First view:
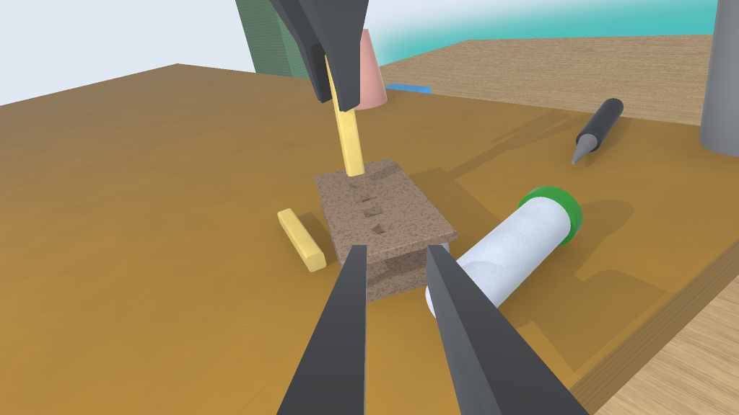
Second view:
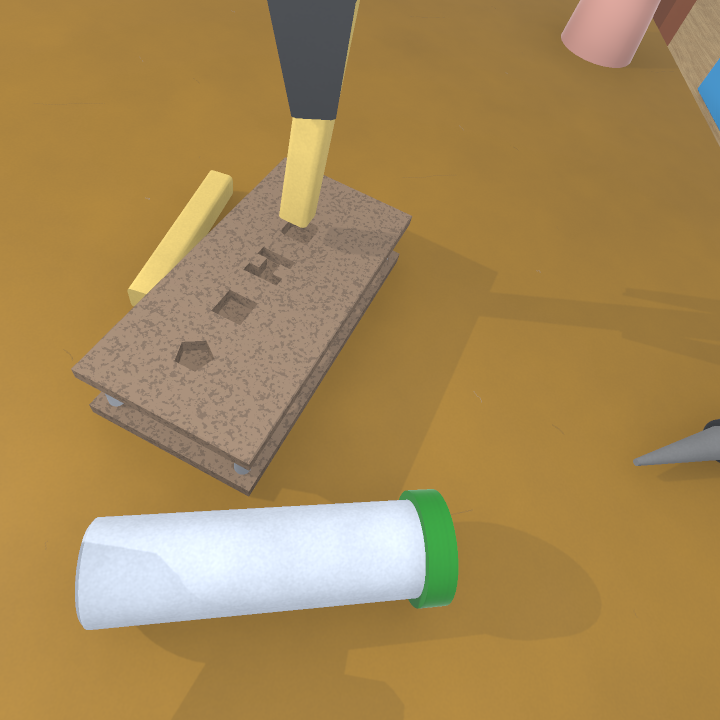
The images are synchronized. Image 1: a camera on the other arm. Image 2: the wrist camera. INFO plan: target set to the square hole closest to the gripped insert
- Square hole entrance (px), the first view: (357, 184)
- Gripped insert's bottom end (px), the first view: (355, 172)
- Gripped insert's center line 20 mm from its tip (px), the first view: (349, 140)
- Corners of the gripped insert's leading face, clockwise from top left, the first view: (345, 172), (361, 168), (365, 173), (349, 177)
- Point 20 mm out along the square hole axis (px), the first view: (351, 153)
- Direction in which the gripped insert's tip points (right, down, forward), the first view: [0.15, 0.91, 0.39]
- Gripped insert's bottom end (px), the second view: (297, 214)
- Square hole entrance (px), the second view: (300, 229)
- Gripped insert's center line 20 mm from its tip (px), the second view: (306, 162)
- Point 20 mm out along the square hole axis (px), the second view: (305, 182)
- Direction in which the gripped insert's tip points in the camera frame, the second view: [-0.23, 0.56, 0.79]
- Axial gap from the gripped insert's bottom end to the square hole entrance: 9 mm
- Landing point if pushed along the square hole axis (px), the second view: (295, 234)
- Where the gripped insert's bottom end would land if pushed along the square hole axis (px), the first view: (358, 185)
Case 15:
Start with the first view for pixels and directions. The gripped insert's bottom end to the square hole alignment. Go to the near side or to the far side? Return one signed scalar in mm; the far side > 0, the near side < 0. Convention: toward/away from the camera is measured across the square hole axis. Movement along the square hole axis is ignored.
3
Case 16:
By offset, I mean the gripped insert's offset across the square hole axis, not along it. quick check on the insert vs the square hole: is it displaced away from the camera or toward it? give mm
toward the camera, 3 mm
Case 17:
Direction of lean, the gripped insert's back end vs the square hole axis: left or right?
Right
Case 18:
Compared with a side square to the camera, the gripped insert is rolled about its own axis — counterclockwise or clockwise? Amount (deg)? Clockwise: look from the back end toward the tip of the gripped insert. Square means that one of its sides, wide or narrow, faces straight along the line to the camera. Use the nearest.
Can't tell exactly from this view: probably between 7.0 degrees clockwise and 22.0 degrees counterclockwise. I'd look again from closer, or from another side.
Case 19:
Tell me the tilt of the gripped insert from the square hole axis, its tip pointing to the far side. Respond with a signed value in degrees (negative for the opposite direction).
-3.2
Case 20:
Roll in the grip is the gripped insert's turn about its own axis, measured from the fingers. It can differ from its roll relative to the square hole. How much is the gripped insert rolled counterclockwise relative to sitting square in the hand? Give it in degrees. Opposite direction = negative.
-25.1
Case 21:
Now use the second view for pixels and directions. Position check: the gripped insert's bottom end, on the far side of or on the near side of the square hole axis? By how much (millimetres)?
2 mm to the near side
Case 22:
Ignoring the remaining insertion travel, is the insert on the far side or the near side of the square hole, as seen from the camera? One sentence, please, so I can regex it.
It is on the near side.
